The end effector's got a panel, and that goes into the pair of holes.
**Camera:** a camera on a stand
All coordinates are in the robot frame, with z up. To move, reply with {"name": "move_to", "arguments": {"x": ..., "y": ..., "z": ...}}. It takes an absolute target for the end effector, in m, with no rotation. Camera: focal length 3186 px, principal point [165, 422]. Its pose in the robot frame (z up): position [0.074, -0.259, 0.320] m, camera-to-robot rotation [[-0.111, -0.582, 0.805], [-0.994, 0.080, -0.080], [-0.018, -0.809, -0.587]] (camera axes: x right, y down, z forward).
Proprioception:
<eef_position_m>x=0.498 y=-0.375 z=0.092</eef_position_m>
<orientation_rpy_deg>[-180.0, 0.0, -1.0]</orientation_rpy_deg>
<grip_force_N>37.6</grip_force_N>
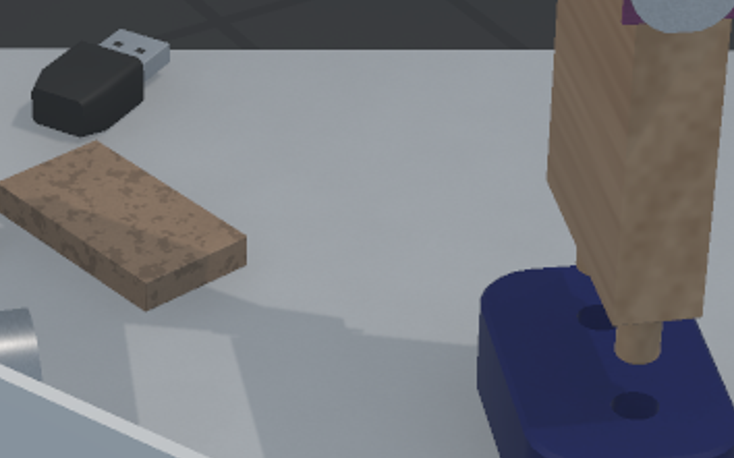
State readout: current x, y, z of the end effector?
x=0.498 y=-0.375 z=0.092
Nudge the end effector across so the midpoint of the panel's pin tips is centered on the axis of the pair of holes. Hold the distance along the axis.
{"name": "move_to", "arguments": {"x": 0.496, "y": -0.375, "z": 0.092}}
